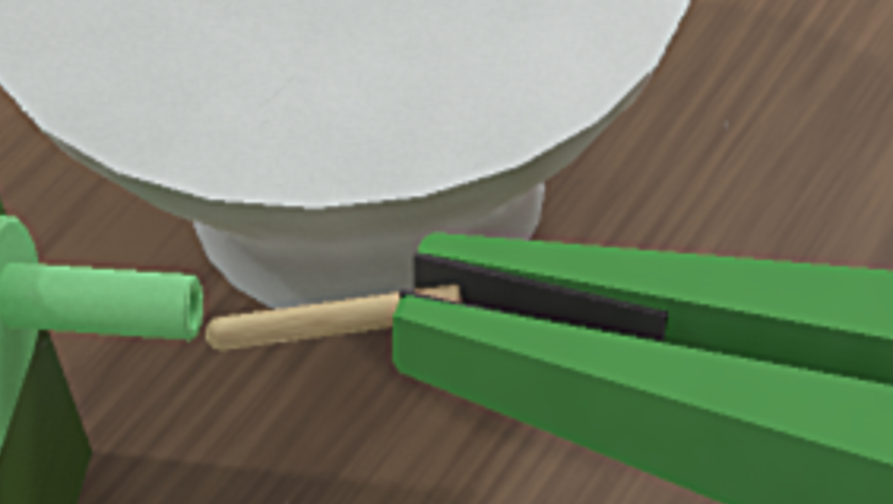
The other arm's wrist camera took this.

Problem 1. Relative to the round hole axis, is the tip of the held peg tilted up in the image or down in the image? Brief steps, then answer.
Tip at [206, 335]
30 mm back along its center line: [439, 303]
If it were straight, that would be at [441, 352]
The difference has a component of 48.5 px up in the image
At about 7.94 px/mm, that's 48.5 / 7.94 = 6.1 mm
Its back end leans asin(6.1 / 30) = 12° that way, so its tip points down in the image
Final answer: Down
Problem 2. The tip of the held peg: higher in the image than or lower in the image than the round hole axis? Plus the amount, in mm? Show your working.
Tip at [206, 335], round hole at [194, 308]
Gap along the axis ≈ 1.5 mm
Pushed straight in, it lands at [194, 335]
Its miss has a component of 26.8 px down in the image
Scale that way ≈ 7.93 px/mm
Offset = 26.8 / 7.93 = 3.4 mm
Final answer: Lower, 3.4 mm
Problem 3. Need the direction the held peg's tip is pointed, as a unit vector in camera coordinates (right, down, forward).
[-0.99, 0.13, 0.02]
